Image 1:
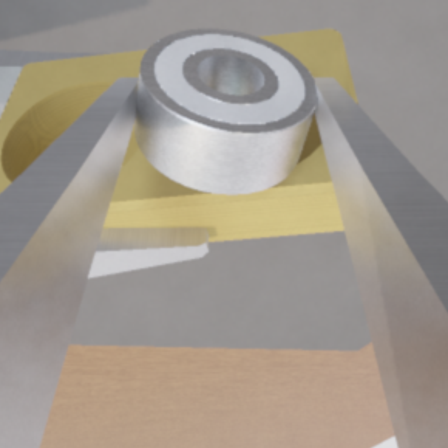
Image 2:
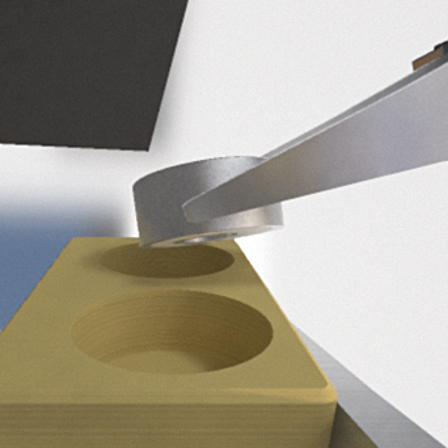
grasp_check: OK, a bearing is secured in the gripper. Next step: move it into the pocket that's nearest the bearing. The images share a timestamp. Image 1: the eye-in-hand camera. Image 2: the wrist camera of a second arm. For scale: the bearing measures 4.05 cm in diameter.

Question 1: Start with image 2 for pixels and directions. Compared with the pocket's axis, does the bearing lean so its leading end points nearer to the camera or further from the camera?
Nearer
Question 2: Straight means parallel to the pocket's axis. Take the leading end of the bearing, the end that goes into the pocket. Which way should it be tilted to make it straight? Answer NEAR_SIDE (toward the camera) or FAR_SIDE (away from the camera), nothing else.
FAR_SIDE
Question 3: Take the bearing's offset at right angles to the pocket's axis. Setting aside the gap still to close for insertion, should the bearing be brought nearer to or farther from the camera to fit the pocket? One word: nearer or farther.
farther
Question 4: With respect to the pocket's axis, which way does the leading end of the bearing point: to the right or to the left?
Right
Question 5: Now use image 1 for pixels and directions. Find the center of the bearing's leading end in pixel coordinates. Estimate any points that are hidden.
(218, 131)
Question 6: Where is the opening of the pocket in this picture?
(255, 113)
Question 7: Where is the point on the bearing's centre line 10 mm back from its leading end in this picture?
(225, 98)
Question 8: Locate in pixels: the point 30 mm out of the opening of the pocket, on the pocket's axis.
(239, 23)
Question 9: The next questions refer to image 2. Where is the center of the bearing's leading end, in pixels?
(210, 237)
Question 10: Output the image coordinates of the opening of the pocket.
(166, 257)
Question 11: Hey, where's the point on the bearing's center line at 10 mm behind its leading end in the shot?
(206, 202)
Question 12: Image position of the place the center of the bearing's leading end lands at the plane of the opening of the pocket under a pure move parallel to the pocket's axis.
(209, 264)
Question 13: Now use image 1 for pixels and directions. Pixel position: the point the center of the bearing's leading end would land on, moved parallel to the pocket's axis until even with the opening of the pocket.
(224, 152)
